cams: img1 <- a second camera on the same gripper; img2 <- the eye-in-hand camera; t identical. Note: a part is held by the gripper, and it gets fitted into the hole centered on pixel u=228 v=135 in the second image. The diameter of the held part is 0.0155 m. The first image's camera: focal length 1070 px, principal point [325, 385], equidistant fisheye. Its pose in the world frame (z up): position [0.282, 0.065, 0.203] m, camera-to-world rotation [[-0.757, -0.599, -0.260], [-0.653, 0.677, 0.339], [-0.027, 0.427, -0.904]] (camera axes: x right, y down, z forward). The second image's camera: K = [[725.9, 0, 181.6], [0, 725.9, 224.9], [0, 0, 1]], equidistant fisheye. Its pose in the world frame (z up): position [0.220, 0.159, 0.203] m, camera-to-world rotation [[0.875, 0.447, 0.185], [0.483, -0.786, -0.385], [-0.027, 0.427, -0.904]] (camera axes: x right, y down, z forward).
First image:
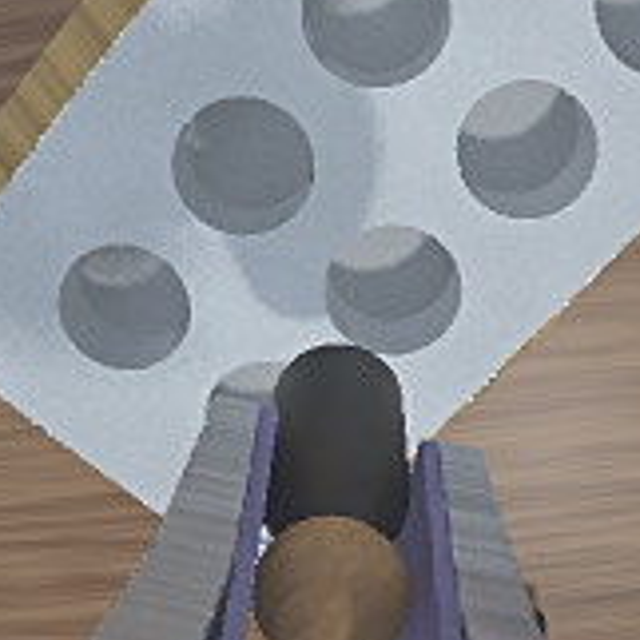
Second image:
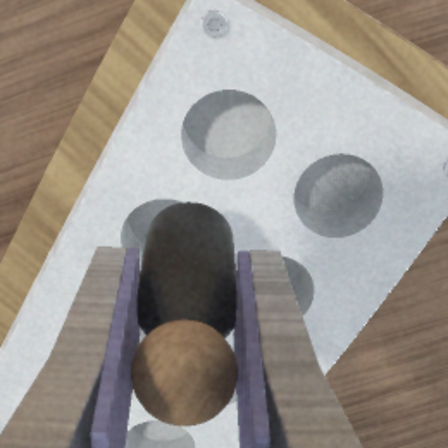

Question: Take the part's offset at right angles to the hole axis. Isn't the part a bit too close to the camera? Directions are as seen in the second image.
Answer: No

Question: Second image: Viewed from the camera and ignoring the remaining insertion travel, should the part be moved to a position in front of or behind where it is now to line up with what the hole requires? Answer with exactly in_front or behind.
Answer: in_front

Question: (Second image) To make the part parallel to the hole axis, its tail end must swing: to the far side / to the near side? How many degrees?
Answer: 0 deg
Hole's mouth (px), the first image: [269, 421]
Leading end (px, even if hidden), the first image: [337, 401]
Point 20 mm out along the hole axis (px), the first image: [257, 495]
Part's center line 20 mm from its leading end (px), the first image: [334, 488]
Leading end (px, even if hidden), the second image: [189, 241]
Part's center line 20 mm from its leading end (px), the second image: [187, 300]
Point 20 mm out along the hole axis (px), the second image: [232, 173]
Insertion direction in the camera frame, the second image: [0.03, -0.43, 0.90]
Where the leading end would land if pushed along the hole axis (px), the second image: [191, 201]
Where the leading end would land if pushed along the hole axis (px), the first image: [340, 343]
